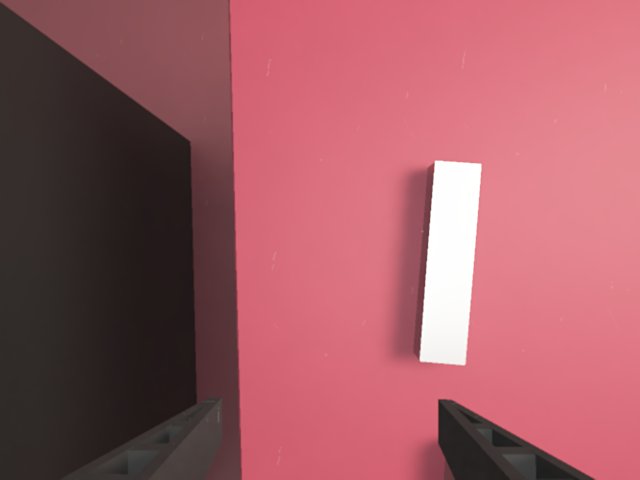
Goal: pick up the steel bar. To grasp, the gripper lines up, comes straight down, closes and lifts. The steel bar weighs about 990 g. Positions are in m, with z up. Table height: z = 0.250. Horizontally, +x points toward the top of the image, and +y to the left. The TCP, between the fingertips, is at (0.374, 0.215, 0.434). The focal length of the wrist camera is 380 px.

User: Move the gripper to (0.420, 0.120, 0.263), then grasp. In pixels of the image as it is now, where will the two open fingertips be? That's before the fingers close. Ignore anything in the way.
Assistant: (398, 264) and (495, 264)

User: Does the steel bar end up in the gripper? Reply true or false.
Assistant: true
